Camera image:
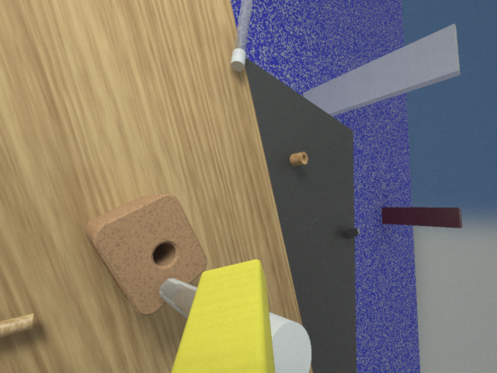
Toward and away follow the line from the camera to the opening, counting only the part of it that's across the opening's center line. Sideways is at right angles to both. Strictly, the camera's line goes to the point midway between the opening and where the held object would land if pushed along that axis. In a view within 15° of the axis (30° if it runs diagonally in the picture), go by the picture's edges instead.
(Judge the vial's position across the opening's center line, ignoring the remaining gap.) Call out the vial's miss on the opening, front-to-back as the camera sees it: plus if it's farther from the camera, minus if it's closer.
+12.2 mm
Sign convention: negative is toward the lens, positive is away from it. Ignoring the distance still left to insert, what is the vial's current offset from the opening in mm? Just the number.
12.2
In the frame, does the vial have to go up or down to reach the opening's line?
It has to go up in the frame.
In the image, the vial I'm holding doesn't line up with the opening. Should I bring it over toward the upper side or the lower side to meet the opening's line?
upper
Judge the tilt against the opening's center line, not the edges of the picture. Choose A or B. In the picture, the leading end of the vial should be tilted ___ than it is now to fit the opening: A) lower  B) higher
B
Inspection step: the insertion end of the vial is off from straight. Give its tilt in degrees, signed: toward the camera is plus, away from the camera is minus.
-10°
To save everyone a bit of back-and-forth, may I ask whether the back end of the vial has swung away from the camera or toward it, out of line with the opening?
Toward
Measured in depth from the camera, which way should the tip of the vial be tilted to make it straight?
Toward the camera
